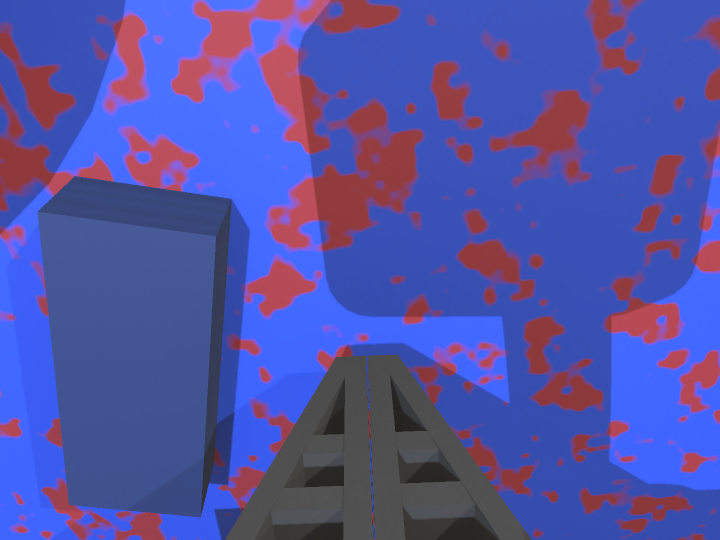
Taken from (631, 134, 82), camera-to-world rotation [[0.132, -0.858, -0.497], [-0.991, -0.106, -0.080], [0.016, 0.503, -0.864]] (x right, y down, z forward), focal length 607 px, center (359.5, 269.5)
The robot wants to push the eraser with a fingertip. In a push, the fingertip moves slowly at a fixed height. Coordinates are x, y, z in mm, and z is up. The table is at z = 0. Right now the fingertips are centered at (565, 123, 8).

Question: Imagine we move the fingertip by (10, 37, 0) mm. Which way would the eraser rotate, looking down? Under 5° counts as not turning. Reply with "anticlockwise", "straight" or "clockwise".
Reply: anticlockwise

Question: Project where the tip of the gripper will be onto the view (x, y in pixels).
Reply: (131, 317)
